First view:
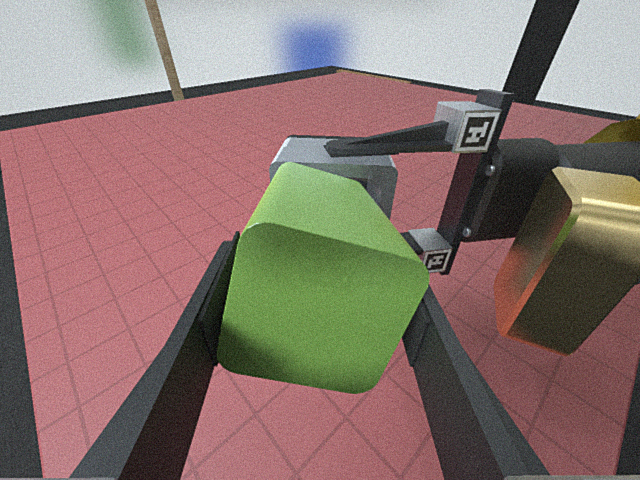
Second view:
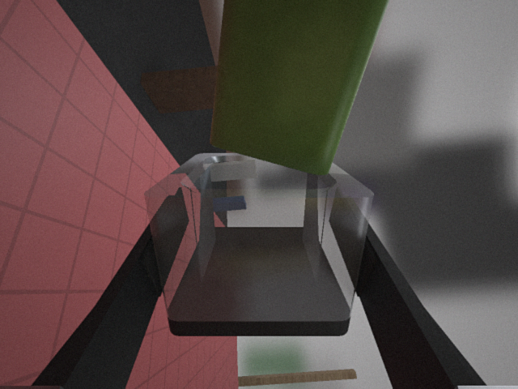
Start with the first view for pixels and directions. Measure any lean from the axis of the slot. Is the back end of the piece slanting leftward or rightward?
It slants rightward.
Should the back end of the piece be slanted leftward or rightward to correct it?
It should be slanted leftward.
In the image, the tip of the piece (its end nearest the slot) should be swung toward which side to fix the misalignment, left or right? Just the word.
right
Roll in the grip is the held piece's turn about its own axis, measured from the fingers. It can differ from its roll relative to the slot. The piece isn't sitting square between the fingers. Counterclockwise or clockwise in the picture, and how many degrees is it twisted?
Clockwise, 16°
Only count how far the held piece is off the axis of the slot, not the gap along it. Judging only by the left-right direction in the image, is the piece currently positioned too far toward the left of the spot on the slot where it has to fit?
Yes
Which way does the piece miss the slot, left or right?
left
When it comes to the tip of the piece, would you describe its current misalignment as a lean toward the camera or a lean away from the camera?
Away
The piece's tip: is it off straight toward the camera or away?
Away, by 11°.
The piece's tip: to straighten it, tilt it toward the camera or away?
Toward, by 11°.
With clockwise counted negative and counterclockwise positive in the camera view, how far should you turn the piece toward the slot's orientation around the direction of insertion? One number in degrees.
+15°
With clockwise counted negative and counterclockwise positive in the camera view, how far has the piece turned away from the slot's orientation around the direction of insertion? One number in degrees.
-15°
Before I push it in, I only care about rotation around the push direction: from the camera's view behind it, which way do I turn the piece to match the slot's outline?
Counterclockwise
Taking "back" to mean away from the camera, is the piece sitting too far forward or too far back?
too far forward
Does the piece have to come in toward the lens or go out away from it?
out
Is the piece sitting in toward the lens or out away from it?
in
